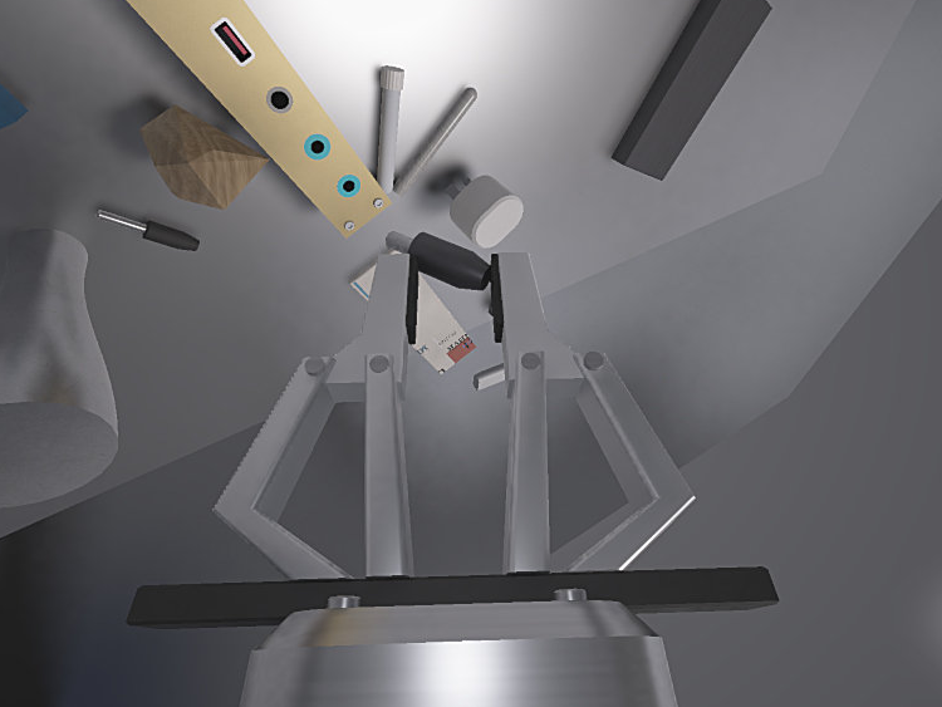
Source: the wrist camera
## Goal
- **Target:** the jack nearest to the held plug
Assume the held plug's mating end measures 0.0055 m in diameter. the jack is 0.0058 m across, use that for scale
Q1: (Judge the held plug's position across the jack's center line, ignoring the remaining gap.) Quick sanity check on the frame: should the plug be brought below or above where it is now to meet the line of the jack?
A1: Below
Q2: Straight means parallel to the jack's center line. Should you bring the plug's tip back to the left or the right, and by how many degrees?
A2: The right, 31°
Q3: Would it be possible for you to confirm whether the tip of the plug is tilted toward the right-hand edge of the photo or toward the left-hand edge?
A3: It is tilted toward the left-hand edge.
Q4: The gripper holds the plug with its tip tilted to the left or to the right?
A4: The tip is tilted to the left.
